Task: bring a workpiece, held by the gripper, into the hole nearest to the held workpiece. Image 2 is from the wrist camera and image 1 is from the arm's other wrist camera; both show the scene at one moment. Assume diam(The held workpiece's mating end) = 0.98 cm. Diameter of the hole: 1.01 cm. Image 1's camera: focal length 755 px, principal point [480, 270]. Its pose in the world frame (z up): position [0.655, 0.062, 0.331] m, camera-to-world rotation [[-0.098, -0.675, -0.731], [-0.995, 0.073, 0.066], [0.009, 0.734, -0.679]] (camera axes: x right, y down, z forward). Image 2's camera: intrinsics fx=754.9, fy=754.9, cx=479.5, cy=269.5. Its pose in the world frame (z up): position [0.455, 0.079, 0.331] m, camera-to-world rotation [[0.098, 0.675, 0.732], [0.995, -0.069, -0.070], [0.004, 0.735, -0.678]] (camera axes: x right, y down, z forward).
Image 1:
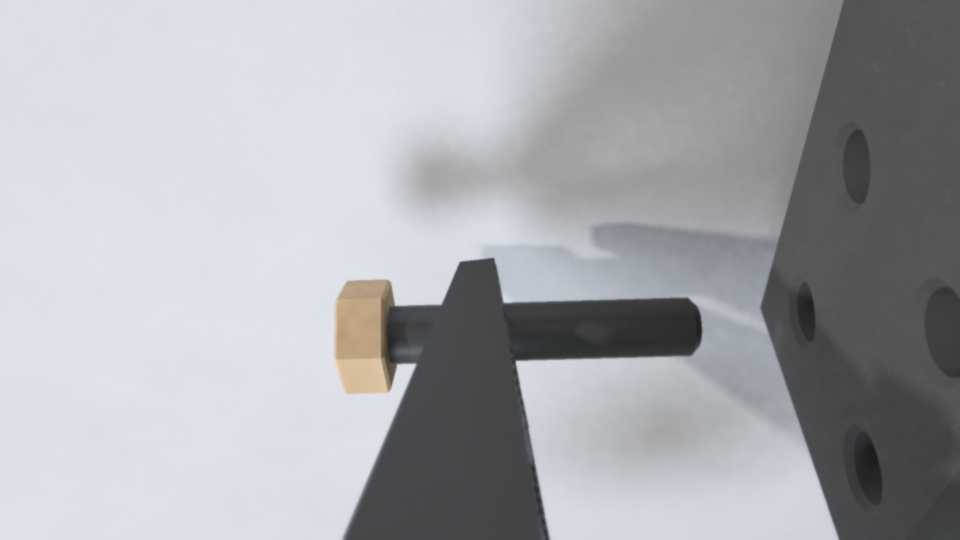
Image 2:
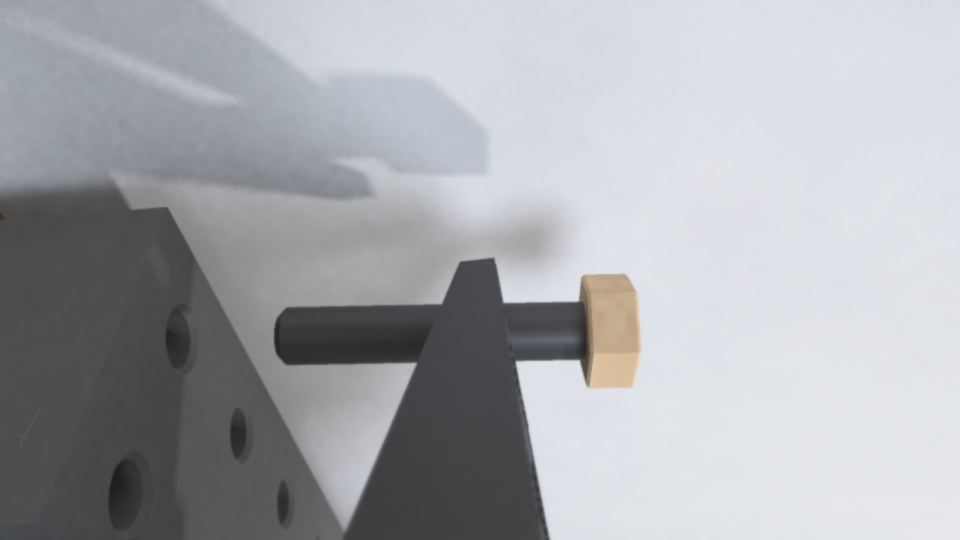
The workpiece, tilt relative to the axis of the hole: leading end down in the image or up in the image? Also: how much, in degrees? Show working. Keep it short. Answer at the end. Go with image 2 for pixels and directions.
Leading end at [280, 336]
50 mm back along its center line: [577, 330]
If it were straight, that would be at [577, 317]
The difference has a component of 13.8 px down in the image
At about 6.06 px/mm, that's 13.8 / 6.06 = 2.3 mm
Its rear end leans asin(2.3 / 50) = 3° that way, so its leading end points up in the image
Answer: 3° up
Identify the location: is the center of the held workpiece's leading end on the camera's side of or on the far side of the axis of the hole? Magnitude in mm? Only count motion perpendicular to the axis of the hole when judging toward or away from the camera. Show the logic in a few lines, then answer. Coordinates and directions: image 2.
Image 2: leading end at [280, 336], hole at [183, 339]
Image 1: leading end at [696, 326], hole at [801, 312]
Let g be the gap along the axis, d the offset away from image 2's camera, and s the offset downward in image 2
s ≈ 0.6 mm
In image 2 it looks 15.2 mm out along the axis: 0.9 g + 0.43 d = 15.2
In image 1 it looks 1.2 mm across the axis (down is positive): -0.97 d + 0.23 s = 1.2
Solving: g = 17.4 mm, d = -1.1 mm
Answer: 1.1 mm to the camera's side
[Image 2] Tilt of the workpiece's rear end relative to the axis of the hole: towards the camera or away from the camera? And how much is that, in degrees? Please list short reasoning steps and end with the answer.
If it were straight, the workpiece would be seen about 71° from end-on
It's seen about 74° from end-on
Its rear end leans 74 - 71 = 3° away from the camera, so its leading end points towards the camera
Answer: 3° away
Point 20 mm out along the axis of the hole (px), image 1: [679, 320]
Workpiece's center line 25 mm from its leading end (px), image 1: [546, 330]
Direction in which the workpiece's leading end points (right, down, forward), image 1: [1.00, -0.03, -0.01]
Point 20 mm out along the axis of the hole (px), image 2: [297, 331]
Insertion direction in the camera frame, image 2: [-1.00, 0.07, 0.07]
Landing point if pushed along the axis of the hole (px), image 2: [180, 342]
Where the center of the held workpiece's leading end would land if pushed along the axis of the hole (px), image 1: [802, 319]
